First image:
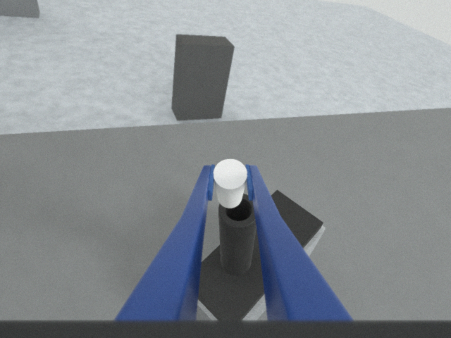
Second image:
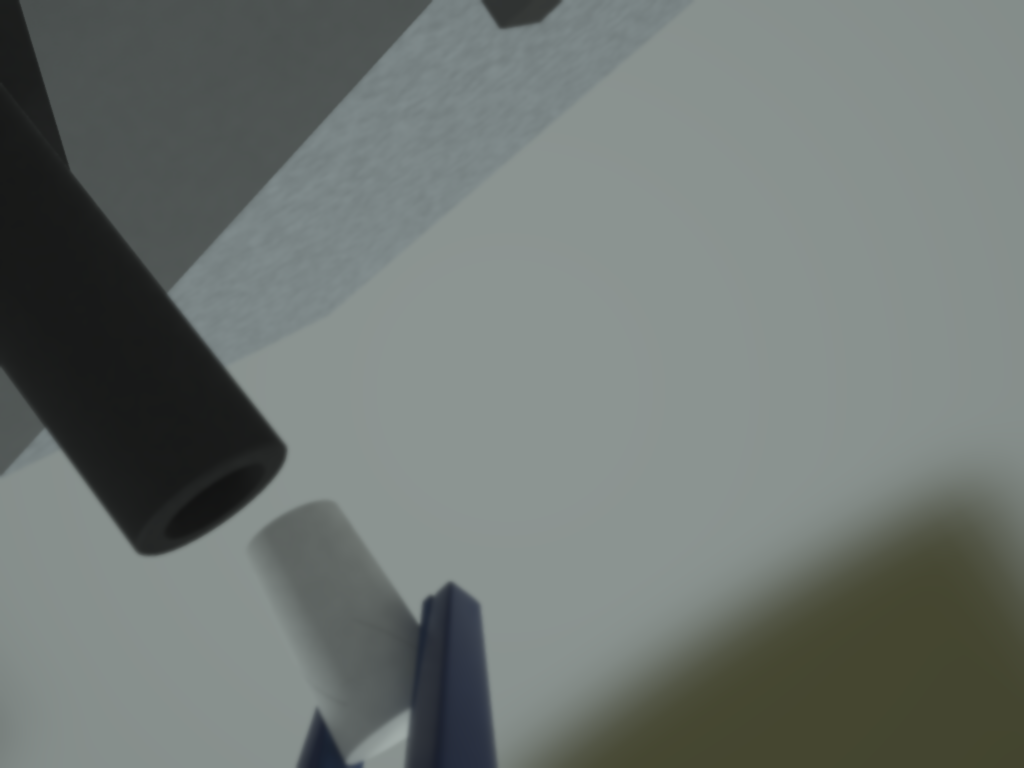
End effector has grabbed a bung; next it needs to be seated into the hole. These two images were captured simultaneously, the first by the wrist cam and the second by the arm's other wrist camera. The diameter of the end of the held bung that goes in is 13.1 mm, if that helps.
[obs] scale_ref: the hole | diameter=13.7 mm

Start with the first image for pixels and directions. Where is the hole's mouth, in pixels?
(238, 209)

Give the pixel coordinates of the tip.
(229, 196)

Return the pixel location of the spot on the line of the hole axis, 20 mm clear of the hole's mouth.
(239, 185)

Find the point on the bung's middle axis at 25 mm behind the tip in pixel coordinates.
(230, 174)

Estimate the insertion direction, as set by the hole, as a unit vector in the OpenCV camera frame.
[0.00, 0.62, 0.78]

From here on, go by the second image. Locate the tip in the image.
(292, 532)

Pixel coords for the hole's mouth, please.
(216, 501)

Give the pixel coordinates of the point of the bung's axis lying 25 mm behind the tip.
(403, 722)

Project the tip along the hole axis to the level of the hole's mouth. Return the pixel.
(248, 475)

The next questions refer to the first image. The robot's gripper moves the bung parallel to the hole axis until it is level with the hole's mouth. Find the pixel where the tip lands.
(229, 206)

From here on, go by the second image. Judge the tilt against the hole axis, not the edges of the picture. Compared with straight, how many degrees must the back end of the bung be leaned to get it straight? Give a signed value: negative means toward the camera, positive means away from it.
+10°

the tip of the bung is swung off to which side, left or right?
right
